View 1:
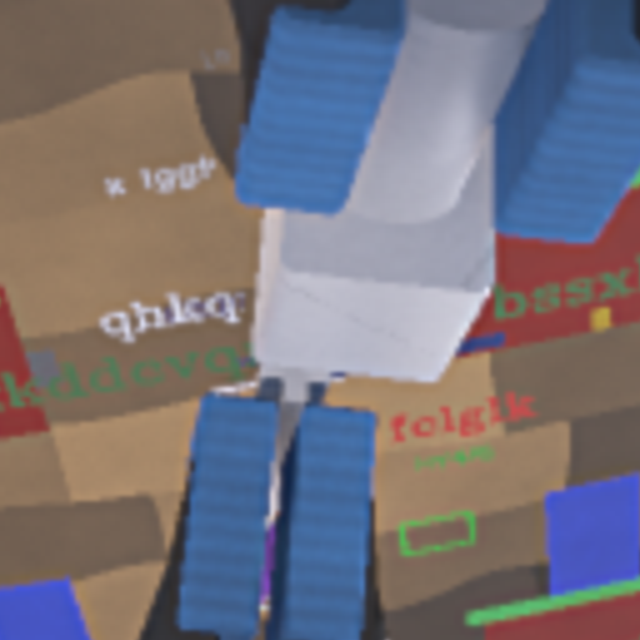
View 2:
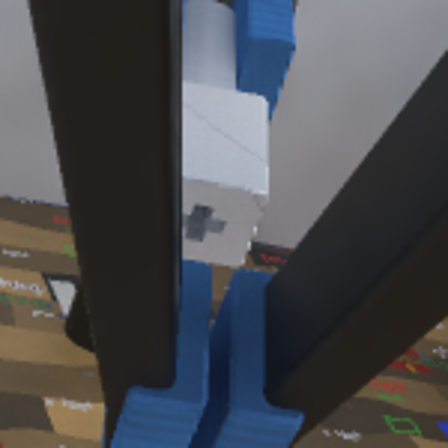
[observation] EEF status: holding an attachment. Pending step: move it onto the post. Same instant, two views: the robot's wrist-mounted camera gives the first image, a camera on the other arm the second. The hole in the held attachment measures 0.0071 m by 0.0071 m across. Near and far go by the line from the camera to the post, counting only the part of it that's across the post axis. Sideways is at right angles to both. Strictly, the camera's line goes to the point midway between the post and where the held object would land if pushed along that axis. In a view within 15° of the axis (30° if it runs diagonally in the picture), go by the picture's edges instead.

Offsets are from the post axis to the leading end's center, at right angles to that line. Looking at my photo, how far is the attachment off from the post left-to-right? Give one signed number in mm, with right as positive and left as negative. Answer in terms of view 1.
+2 mm
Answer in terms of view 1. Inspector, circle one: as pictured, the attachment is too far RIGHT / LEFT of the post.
Right
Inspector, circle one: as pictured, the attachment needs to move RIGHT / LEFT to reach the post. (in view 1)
Left
